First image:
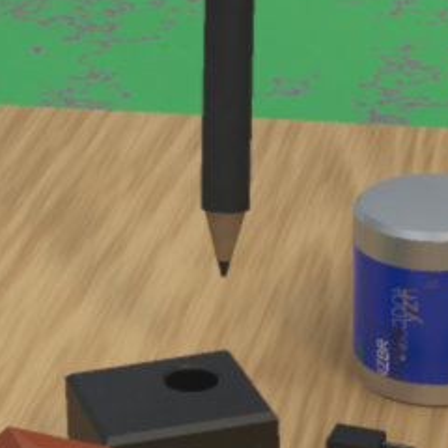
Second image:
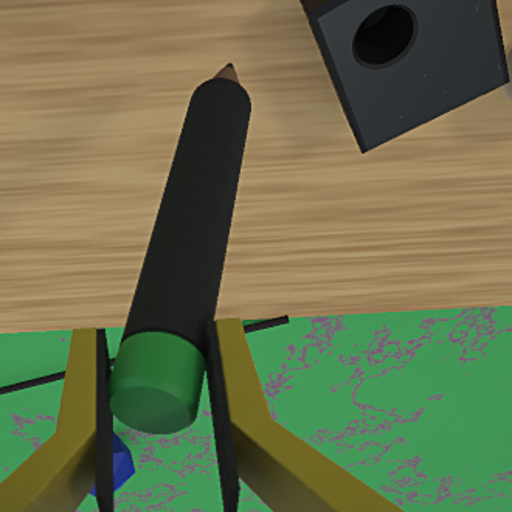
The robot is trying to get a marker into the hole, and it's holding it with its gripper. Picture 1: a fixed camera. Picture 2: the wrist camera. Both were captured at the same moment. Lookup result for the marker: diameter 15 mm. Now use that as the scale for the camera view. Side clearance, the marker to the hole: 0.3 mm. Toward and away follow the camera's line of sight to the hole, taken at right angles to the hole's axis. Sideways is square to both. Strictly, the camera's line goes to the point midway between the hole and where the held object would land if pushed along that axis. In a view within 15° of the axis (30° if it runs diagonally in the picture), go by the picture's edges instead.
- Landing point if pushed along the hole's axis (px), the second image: (224, 44)
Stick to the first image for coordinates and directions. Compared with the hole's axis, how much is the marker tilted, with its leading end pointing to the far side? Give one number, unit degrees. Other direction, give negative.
-13.2
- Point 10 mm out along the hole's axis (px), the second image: (395, 55)
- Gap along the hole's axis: 12.0 mm
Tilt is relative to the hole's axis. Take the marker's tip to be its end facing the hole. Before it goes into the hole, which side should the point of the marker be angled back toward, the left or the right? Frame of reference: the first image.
It should be angled back toward the right.
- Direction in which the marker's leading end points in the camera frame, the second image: [0.21, -0.77, 0.60]
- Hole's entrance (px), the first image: (191, 377)
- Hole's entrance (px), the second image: (384, 38)
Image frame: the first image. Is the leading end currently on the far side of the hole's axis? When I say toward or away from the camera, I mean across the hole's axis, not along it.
Yes
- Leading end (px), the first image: (223, 276)
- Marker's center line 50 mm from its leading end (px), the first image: (227, 114)
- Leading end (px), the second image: (230, 65)
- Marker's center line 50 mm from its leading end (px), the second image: (203, 179)
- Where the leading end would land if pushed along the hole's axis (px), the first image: (224, 312)
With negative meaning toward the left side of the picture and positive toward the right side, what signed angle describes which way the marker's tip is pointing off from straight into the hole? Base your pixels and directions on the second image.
+11.7°
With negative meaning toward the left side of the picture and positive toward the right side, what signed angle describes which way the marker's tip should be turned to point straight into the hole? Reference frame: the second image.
-11.7°
